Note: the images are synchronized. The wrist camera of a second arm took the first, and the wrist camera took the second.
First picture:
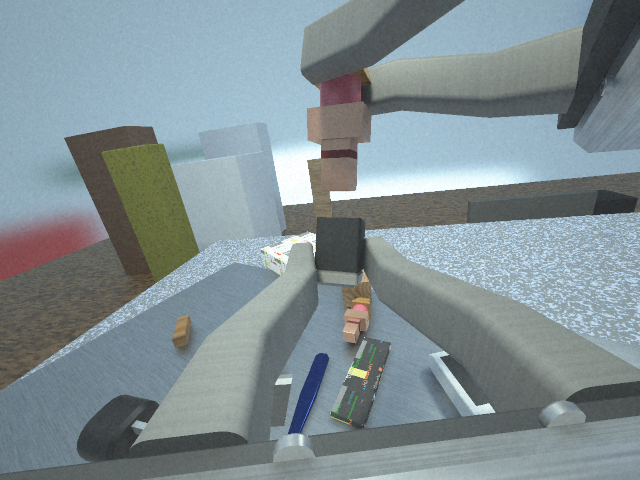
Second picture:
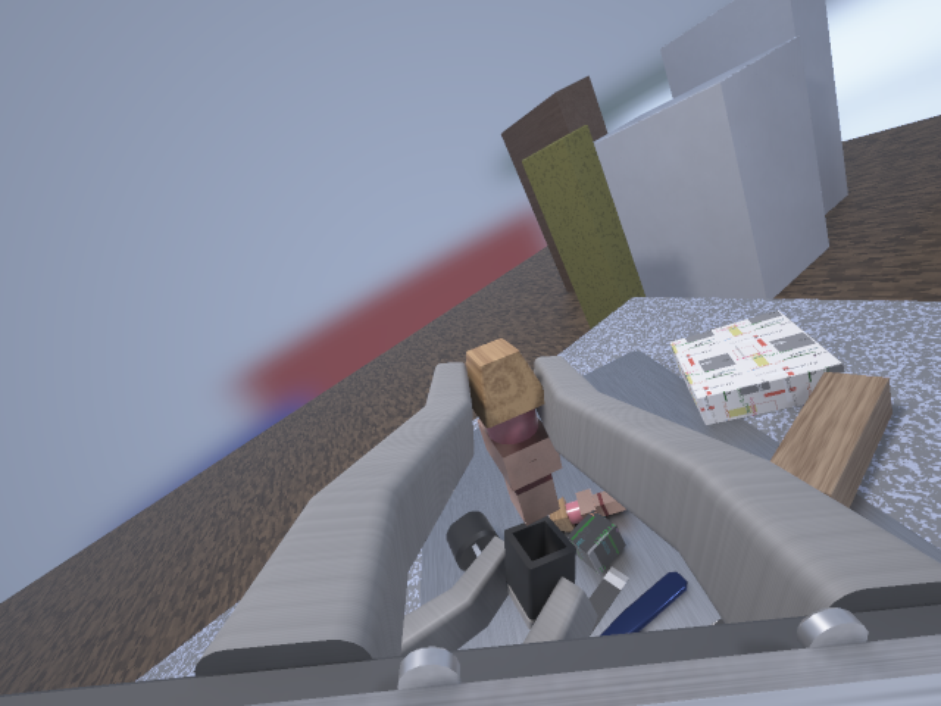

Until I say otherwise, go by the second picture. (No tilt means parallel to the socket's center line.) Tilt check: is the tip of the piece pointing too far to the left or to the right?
right

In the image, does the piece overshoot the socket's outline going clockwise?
Yes.

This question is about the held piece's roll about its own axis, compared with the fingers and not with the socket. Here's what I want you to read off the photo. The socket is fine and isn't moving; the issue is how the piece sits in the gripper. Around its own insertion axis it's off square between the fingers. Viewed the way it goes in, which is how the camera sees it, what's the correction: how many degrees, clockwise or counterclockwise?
14 degrees clockwise

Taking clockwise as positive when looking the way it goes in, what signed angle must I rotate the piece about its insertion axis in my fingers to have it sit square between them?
14°

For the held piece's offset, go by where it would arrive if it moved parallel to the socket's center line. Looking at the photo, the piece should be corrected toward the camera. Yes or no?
Yes

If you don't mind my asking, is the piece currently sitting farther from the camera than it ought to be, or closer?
farther

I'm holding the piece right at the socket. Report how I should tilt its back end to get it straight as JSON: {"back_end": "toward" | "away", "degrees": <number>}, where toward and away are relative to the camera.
{"back_end": "away", "degrees": 7}

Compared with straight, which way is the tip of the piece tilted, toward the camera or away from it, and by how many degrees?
Away from the camera, 7°

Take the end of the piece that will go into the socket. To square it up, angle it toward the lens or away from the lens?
Toward the lens

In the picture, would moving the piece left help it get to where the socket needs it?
No

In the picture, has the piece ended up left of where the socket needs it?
Yes
